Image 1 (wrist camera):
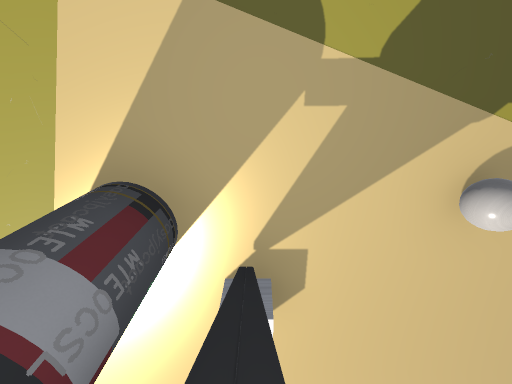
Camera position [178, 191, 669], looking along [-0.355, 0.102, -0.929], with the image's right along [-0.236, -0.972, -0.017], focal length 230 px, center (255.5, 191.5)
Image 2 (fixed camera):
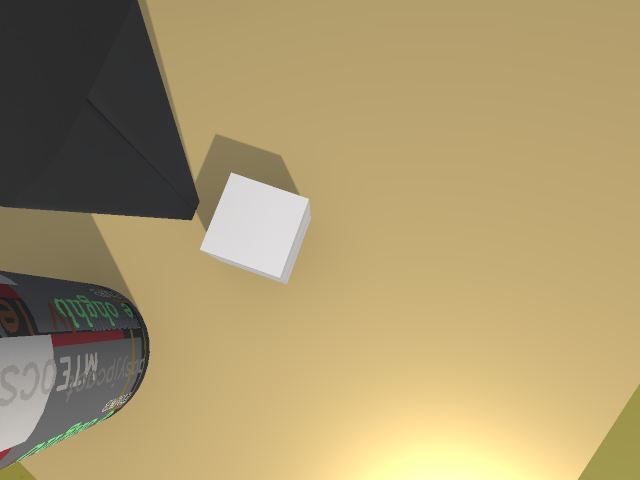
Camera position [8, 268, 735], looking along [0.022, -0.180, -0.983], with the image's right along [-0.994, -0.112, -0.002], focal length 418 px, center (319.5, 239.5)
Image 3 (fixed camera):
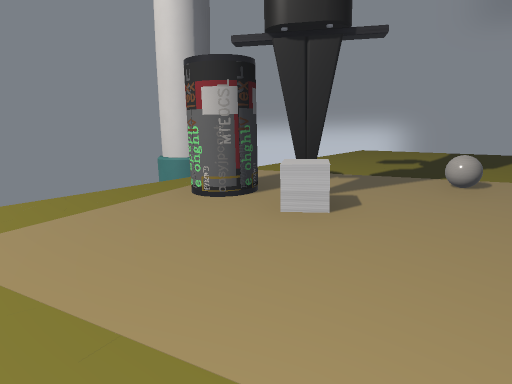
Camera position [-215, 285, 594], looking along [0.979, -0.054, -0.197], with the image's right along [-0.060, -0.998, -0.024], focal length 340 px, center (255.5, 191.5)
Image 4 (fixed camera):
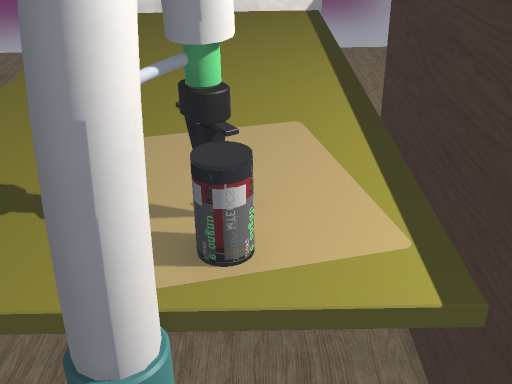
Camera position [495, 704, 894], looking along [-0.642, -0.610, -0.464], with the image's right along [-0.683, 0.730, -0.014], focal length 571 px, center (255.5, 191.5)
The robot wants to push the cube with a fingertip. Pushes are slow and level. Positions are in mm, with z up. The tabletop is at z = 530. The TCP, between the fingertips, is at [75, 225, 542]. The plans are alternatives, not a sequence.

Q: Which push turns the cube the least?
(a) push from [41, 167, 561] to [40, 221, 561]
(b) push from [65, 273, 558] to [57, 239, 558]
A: (a)

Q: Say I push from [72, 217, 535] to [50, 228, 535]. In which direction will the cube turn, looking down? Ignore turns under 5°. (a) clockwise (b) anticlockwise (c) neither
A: c

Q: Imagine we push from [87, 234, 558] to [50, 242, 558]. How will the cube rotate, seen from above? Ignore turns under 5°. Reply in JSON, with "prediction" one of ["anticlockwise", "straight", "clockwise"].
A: {"prediction": "anticlockwise"}

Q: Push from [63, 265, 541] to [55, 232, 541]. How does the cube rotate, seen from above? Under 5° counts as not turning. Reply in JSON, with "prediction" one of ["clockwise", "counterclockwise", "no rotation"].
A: {"prediction": "clockwise"}

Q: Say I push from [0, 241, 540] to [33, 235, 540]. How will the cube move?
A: It slides along with almost no turn.

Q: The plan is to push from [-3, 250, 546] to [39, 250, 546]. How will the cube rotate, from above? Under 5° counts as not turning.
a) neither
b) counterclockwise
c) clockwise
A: c

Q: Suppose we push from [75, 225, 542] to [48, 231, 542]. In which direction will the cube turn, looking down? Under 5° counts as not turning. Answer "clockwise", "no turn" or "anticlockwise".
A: no turn

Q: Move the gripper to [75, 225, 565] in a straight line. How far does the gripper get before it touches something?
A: All the way

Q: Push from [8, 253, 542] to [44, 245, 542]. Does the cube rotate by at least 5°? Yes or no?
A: Yes

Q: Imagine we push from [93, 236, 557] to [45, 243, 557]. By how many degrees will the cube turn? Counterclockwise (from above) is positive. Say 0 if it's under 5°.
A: 18

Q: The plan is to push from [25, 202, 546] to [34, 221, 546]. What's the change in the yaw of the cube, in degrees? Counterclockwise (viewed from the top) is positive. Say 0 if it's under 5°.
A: 0

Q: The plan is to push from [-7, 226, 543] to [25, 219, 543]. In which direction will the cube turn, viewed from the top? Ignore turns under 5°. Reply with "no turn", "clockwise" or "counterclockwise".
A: counterclockwise

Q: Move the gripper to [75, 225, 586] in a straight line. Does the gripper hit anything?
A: No

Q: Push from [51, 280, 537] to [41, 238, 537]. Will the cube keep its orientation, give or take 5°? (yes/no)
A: yes
